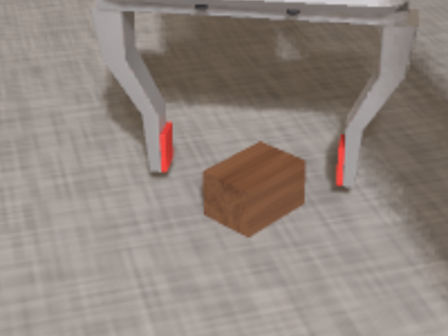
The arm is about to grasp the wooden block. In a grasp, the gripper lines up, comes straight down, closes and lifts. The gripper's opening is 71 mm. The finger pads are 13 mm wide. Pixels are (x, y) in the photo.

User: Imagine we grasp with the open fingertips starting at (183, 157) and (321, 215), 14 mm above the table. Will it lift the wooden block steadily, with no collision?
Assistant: Yes
